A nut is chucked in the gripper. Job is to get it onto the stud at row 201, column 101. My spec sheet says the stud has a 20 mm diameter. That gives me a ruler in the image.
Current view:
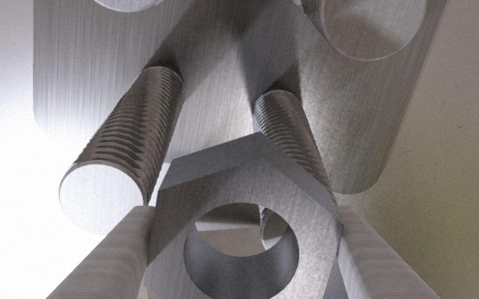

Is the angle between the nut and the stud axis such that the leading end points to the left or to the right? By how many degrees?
right, 2°

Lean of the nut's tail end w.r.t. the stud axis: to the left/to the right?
left

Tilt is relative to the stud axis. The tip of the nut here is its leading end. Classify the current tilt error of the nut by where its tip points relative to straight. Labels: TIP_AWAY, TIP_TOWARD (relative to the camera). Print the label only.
TIP_AWAY

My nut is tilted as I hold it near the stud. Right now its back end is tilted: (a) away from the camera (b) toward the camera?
b
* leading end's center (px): [241, 214]
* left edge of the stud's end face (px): [60, 191]
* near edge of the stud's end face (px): [108, 165]
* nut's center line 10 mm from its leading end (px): [241, 236]
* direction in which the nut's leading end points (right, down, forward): [0.00, -0.30, 0.95]
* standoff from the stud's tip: 0.47 cm
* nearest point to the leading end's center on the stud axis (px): [95, 212]
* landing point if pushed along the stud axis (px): [241, 202]
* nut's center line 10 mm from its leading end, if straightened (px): [241, 243]
